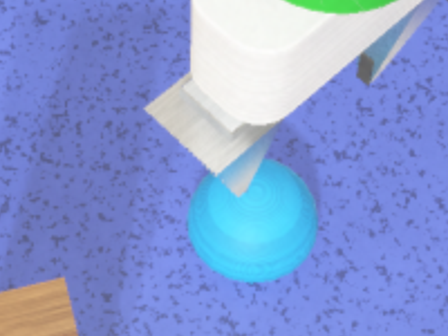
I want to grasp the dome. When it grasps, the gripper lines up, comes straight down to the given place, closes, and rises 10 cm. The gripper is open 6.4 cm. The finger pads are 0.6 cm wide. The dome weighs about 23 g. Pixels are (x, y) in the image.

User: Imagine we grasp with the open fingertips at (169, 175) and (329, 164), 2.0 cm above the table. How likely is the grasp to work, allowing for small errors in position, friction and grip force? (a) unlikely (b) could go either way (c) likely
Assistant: a
